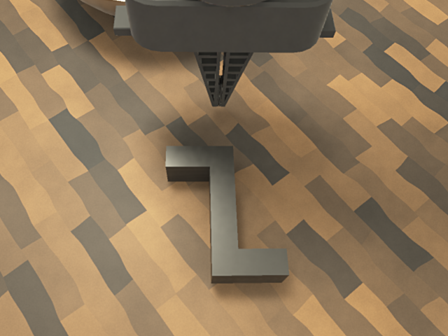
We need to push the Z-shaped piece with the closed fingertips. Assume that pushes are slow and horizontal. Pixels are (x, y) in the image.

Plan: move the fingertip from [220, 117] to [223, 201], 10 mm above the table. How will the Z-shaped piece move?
It slides along with almost no turn.
